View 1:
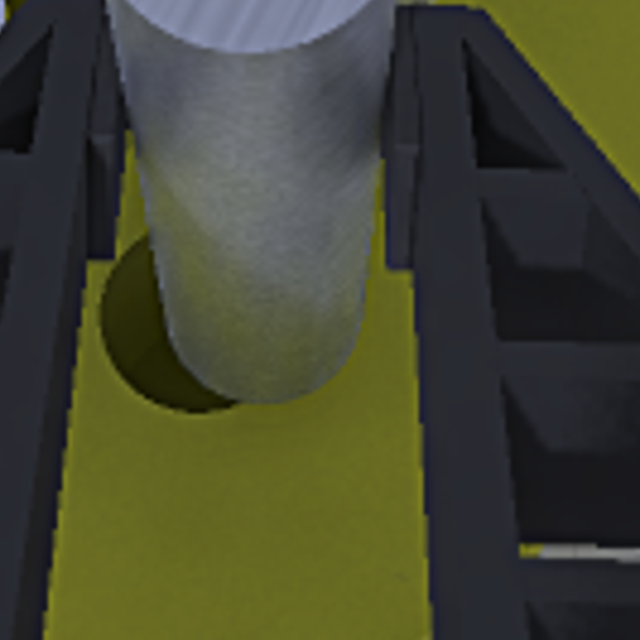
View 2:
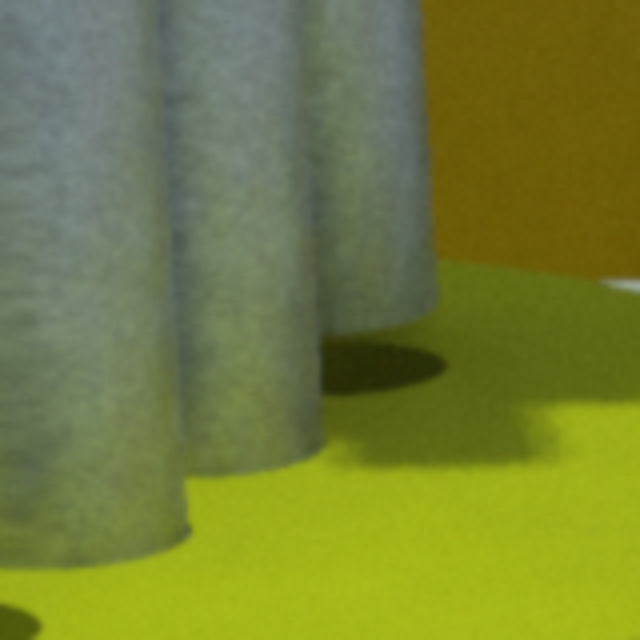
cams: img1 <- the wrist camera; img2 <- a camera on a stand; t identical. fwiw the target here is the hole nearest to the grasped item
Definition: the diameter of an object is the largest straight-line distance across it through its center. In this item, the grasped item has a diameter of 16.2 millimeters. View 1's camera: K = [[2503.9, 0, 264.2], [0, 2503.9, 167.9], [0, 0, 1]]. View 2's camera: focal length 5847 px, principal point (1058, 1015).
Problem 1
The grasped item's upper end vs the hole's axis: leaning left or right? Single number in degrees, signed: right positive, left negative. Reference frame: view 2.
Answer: -1

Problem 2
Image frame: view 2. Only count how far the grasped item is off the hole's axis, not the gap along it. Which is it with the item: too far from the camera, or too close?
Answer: Too far from the camera, 5.3 mm.

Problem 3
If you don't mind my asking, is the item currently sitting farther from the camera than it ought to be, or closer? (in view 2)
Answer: farther

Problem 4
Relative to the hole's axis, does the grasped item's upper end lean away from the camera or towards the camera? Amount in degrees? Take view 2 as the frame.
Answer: 1° towards
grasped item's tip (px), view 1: (264, 307)
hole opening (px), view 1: (199, 315)
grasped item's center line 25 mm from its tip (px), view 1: (260, 217)
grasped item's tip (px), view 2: (325, 306)
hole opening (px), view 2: (331, 369)
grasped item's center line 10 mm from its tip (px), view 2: (316, 171)
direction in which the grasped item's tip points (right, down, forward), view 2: [0.02, 0.93, 0.36]
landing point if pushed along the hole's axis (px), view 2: (328, 352)
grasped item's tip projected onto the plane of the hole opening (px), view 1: (263, 317)

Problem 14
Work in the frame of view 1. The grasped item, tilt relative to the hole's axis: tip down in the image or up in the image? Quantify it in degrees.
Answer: 1° down

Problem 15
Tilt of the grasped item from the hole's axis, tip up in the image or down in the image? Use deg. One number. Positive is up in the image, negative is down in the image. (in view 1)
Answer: -1
